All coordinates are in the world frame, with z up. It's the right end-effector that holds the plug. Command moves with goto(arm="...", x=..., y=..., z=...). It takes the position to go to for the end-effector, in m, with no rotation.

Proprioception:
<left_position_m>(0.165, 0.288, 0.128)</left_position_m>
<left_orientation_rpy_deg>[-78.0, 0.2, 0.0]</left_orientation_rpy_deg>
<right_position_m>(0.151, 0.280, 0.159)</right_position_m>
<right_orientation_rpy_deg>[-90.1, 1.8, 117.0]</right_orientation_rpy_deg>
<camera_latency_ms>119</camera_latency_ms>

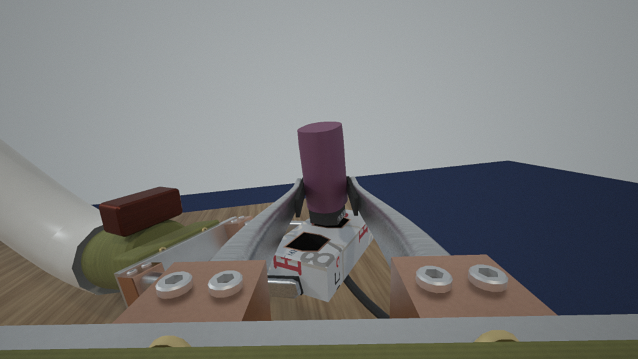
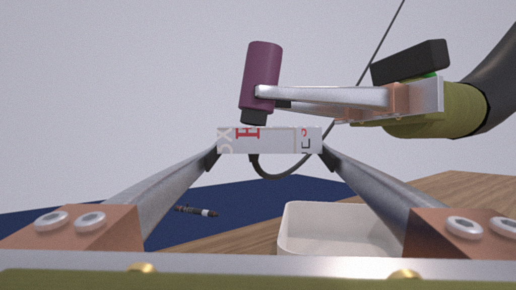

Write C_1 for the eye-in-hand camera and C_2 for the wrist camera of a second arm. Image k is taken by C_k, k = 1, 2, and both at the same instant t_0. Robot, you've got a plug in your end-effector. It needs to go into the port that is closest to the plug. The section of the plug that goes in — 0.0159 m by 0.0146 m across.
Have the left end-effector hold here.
goto(arm="left", x=0.165, y=0.288, z=0.128)
